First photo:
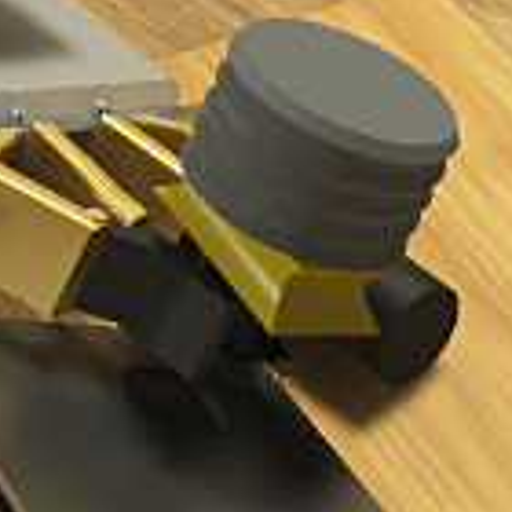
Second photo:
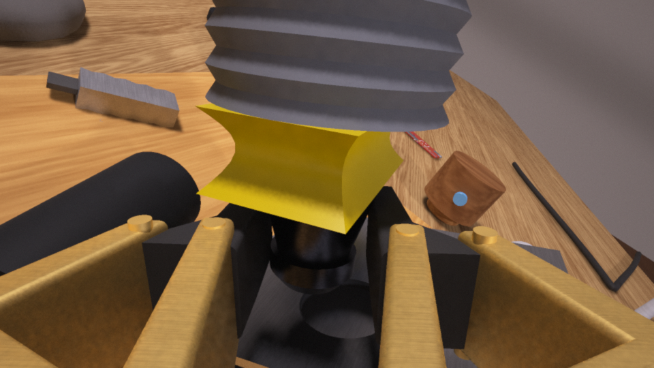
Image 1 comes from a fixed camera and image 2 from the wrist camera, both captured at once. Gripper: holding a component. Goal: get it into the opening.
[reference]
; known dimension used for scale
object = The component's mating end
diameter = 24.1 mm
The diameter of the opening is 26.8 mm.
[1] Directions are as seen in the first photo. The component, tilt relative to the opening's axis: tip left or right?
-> Right

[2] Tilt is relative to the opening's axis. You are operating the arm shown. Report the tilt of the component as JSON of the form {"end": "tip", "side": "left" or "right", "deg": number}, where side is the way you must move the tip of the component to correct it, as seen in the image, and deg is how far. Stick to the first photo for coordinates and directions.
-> {"end": "tip", "side": "left", "deg": 2.3}

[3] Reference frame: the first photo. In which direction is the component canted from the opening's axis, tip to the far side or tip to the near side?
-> Far side

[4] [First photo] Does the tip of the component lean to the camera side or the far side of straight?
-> It leans to the far side, by 4.3°.

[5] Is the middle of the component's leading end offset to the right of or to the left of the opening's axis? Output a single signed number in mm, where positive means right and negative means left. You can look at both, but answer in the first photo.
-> 4.4

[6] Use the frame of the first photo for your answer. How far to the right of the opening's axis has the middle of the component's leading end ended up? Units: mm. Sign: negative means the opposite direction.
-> 4.4

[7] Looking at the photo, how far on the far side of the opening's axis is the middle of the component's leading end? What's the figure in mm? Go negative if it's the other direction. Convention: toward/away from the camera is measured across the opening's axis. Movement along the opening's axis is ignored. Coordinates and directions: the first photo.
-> 9.6

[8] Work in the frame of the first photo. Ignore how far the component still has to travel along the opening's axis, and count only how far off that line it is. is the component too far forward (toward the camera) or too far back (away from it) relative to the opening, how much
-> too far back, 9.6 mm
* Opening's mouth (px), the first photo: [173, 400]
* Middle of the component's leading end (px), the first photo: [214, 362]
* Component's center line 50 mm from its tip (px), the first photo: [294, 196]
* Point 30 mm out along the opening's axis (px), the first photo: [226, 301]
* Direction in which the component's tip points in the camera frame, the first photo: [-0.36, 0.83, 0.42]
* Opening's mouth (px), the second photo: [345, 305]
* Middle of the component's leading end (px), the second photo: [310, 275]
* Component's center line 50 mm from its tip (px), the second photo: [328, 102]
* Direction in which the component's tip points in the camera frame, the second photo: [-0.10, 0.93, 0.34]
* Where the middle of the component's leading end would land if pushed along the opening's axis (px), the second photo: [310, 303]
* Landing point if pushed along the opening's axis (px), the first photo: [198, 393]

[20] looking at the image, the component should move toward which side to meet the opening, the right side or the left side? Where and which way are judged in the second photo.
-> the right side

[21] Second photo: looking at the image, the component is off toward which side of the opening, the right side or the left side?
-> the left side

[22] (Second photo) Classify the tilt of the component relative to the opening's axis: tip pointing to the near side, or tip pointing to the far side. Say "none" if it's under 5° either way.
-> none
